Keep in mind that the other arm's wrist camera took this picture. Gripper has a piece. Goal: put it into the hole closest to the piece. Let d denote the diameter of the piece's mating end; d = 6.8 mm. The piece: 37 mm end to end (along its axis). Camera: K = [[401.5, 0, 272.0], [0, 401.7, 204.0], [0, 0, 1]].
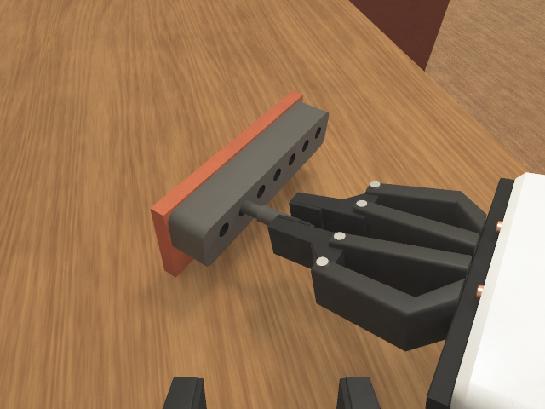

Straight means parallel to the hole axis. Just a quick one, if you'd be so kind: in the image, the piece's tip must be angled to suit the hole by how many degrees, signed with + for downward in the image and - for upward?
-4°
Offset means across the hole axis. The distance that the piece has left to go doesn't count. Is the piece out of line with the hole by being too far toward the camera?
Yes
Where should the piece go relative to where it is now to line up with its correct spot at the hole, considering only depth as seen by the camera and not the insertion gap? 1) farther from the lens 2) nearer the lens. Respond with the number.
1
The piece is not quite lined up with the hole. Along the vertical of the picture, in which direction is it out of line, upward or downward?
Upward
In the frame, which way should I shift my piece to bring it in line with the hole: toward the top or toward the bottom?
bottom
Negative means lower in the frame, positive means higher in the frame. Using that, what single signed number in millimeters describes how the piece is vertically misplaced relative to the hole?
+1.7 mm
